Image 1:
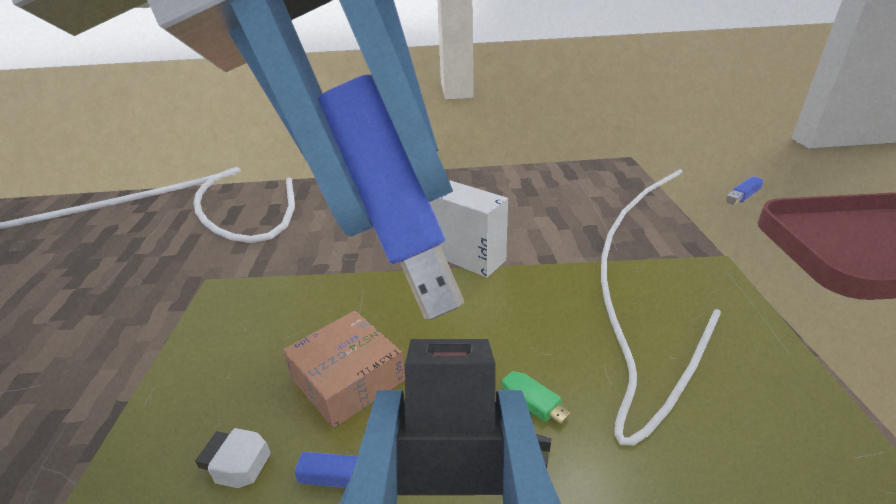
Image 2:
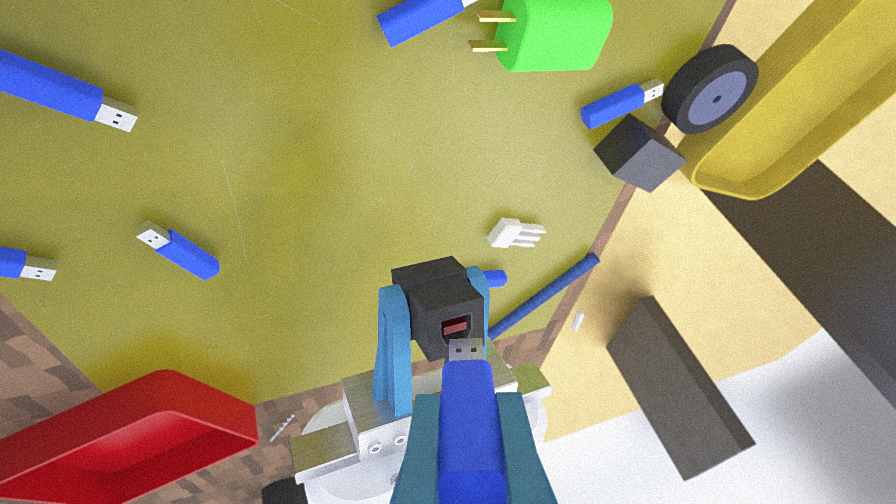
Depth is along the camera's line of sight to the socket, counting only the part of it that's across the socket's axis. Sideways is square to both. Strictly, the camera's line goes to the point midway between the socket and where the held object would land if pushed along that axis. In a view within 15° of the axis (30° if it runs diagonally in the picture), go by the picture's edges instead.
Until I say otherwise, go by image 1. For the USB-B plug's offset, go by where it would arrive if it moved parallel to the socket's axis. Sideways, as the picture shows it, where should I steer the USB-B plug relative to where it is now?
Further right

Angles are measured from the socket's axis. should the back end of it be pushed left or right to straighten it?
right

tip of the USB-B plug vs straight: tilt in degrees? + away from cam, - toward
-6°

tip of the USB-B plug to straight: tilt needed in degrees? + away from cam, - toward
+6°

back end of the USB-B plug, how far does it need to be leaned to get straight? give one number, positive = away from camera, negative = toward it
-6°

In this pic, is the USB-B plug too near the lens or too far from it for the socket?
Too near

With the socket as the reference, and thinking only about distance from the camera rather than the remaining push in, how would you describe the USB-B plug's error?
Closer to the camera than the target

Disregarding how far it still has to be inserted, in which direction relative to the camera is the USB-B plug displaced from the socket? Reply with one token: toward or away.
toward
